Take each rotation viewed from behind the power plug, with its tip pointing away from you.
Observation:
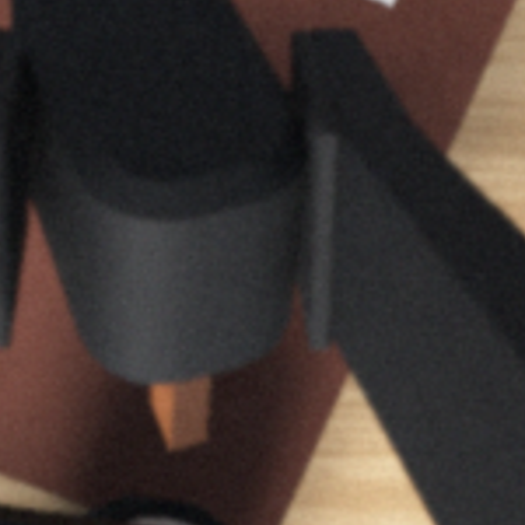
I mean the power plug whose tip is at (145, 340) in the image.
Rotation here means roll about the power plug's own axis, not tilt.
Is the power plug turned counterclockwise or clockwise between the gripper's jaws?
counterclockwise
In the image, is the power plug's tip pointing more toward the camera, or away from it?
away
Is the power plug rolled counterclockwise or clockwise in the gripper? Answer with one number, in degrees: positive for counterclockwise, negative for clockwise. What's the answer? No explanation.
19
